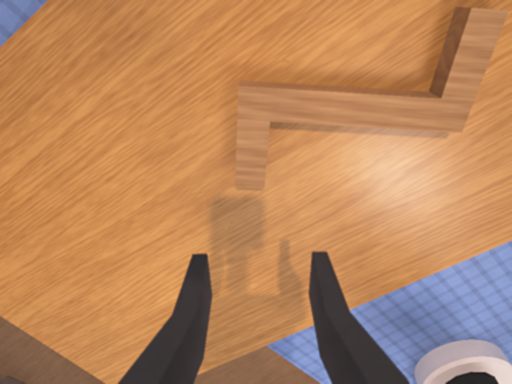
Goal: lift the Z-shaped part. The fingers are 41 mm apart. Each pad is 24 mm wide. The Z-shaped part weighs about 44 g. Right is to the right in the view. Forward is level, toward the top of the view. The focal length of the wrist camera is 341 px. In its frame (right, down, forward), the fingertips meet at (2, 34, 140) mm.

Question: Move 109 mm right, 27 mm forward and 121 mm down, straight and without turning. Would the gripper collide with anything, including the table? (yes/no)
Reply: yes

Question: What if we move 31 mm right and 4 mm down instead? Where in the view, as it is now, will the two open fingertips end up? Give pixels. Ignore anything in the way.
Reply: (285, 268) and (382, 267)

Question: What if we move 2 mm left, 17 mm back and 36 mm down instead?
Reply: (215, 250) and (293, 249)

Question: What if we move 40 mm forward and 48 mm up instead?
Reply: (174, 297) and (354, 294)

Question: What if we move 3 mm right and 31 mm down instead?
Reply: (224, 230) and (308, 229)

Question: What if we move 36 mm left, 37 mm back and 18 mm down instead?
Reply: (149, 304) and (229, 302)

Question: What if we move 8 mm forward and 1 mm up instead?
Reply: (208, 263) and (312, 261)

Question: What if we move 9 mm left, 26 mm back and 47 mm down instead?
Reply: (207, 250) and (279, 248)

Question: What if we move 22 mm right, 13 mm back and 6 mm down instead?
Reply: (262, 287) and (354, 286)
